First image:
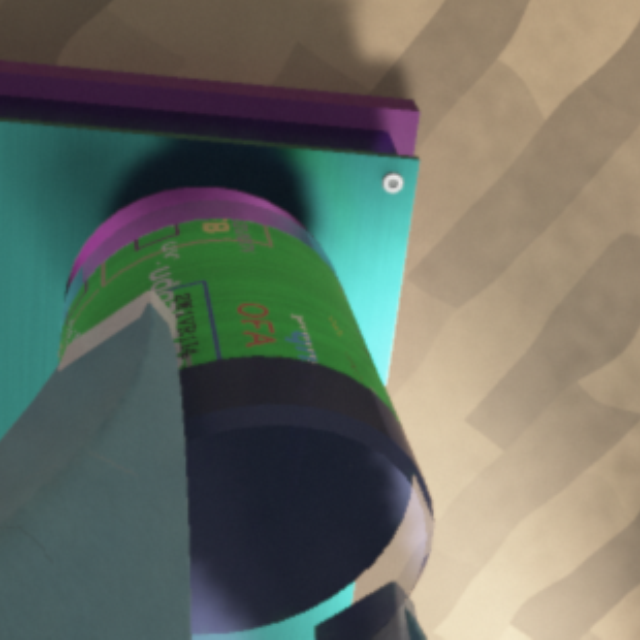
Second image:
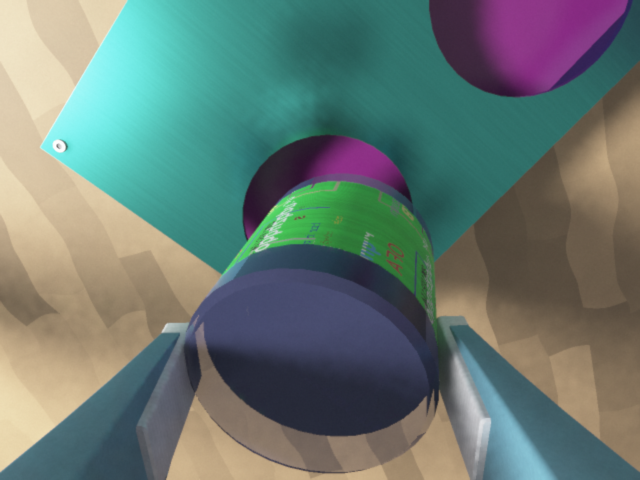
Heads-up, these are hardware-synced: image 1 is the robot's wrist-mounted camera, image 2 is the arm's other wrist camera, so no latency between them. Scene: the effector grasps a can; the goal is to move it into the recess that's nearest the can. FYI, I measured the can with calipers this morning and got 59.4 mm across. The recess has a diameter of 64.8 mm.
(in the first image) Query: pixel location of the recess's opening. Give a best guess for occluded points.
[204, 317]
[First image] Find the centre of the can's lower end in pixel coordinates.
[204, 319]
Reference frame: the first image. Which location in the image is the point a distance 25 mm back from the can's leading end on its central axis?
[218, 395]
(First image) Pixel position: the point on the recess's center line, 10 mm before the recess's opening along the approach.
[201, 339]
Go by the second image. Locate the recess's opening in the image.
[327, 221]
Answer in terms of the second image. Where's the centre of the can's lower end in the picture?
[346, 253]
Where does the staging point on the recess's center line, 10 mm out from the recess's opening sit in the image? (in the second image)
[327, 230]
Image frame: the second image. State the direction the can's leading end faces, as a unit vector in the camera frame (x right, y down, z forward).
[0.20, -0.44, 0.88]
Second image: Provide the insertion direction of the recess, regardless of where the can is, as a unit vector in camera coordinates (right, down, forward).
[0.01, -0.38, 0.93]
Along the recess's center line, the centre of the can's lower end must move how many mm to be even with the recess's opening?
17 mm
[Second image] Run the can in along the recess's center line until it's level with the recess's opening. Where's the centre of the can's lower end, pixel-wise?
[344, 235]
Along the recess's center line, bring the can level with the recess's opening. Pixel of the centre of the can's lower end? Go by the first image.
[209, 284]
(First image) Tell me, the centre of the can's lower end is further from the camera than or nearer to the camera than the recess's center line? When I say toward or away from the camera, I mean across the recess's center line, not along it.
Nearer
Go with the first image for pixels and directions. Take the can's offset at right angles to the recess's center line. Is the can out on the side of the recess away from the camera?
No
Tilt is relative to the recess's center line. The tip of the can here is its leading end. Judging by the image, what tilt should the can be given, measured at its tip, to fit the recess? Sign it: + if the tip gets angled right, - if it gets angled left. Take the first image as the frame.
10°
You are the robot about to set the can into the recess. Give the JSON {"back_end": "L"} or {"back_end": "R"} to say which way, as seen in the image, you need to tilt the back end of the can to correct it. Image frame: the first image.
{"back_end": "L"}
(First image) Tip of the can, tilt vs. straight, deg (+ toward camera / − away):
5°
